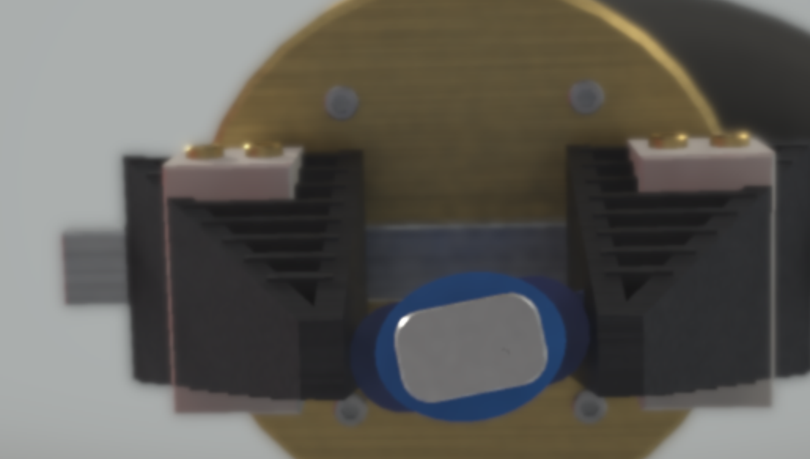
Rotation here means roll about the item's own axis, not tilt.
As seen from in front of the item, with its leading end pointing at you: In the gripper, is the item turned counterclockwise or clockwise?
Counterclockwise
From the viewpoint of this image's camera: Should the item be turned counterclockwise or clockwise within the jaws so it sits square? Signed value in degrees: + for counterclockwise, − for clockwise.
-10
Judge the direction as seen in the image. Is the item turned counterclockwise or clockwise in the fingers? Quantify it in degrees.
Counterclockwise, 10°
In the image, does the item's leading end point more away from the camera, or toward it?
Toward
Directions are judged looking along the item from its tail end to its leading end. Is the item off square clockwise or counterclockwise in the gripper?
Clockwise
